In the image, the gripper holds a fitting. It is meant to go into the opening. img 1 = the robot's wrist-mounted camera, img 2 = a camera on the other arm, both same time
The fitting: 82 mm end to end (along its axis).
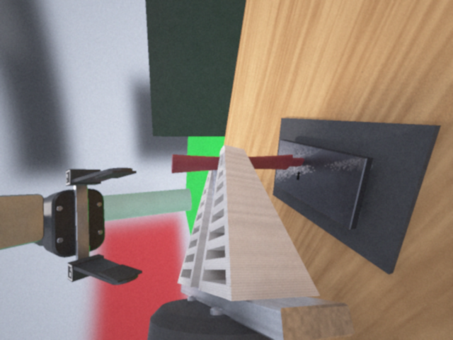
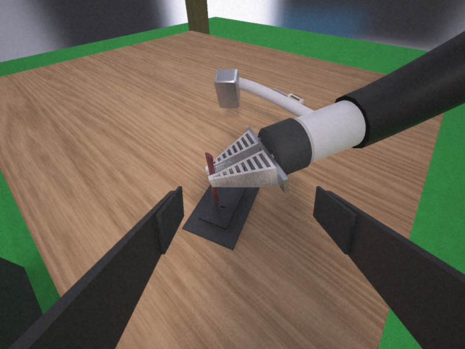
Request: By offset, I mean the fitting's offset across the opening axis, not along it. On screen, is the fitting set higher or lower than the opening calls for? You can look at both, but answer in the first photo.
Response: higher
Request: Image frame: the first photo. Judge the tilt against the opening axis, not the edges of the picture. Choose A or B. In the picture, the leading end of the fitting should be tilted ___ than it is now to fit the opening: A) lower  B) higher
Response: B
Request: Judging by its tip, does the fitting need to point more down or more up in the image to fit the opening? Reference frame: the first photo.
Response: up
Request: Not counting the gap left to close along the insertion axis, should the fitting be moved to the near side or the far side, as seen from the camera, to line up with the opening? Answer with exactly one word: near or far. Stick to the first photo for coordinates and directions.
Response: far
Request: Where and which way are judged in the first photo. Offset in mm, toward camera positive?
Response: 4.9 mm
